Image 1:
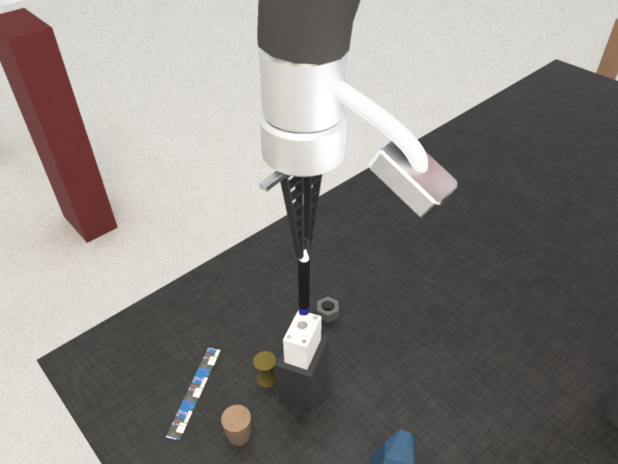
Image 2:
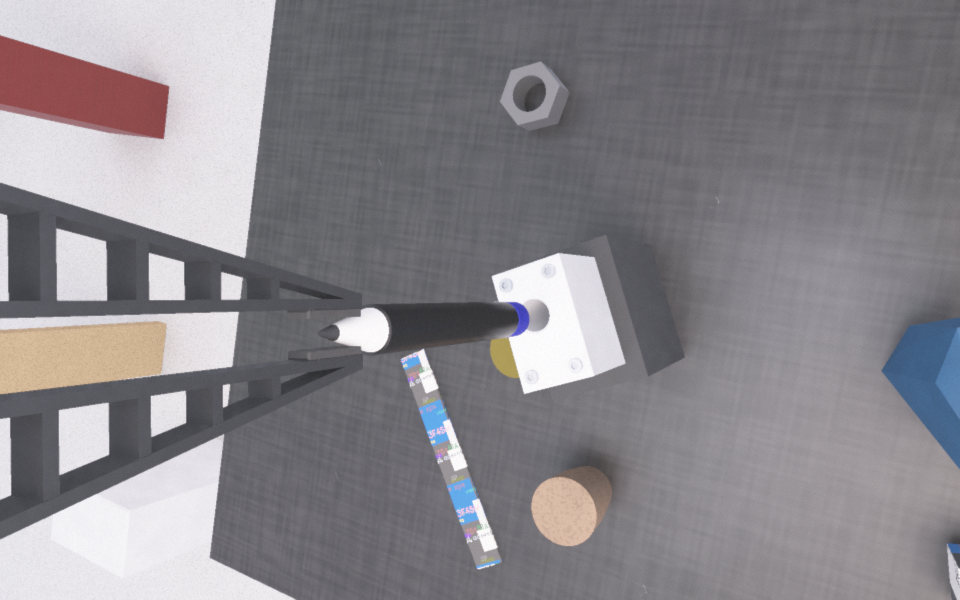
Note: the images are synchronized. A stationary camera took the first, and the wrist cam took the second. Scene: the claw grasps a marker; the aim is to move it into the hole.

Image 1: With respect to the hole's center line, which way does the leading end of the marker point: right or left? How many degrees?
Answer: 1° left

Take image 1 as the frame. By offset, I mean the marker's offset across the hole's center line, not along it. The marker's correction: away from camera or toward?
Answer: Away from the camera.

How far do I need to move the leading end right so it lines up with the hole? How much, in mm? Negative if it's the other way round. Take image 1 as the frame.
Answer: -3

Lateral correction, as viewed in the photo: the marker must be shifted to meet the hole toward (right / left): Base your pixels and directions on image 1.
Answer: Left
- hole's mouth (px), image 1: (302, 324)
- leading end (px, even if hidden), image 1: (304, 312)
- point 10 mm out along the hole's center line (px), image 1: (302, 319)
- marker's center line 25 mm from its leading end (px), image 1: (304, 297)
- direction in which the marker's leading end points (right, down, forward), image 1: [0.00, 0.74, 0.67]
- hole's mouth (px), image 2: (533, 315)
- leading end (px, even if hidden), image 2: (514, 318)
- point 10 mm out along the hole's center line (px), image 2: (523, 316)
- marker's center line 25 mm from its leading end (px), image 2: (483, 321)
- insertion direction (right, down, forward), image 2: [0.45, -0.02, 0.89]
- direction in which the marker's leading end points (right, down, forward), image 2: [0.44, -0.01, 0.90]
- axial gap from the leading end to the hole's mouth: 26 mm
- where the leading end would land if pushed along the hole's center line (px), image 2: (541, 315)
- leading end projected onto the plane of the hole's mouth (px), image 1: (304, 326)

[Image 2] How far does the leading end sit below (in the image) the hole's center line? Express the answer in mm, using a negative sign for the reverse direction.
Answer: 0
